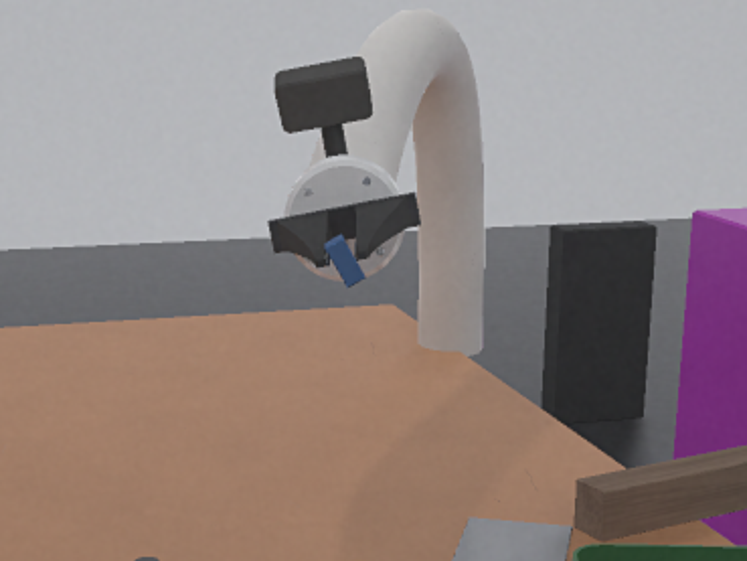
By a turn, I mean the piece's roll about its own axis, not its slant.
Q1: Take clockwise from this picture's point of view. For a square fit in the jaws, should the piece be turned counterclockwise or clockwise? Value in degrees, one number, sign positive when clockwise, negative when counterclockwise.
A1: 19
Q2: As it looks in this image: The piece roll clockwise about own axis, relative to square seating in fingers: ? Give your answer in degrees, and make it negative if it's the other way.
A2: -19
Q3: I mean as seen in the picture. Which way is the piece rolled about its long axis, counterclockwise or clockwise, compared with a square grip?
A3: Counterclockwise
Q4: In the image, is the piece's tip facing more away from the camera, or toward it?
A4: Toward
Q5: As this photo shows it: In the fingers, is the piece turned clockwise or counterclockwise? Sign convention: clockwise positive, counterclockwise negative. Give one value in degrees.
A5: -19
